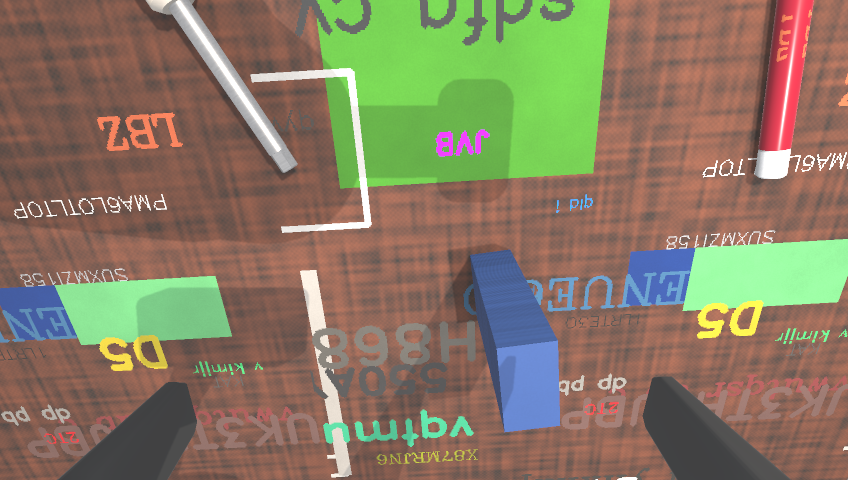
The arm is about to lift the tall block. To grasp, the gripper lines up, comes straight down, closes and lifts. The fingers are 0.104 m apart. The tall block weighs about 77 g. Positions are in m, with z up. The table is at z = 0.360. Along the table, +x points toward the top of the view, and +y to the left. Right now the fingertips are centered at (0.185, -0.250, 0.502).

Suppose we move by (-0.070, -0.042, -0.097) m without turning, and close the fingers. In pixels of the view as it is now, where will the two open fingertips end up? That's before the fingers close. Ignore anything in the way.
(400, 368) and (602, 366)

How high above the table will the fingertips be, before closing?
0.045 m

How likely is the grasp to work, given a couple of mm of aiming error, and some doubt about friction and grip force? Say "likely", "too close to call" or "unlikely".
likely

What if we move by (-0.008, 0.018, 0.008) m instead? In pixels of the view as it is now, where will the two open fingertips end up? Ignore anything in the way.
(100, 459) and (577, 452)

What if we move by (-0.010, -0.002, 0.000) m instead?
(211, 436) and (647, 431)

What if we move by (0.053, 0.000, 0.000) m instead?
(129, 171) and (706, 168)
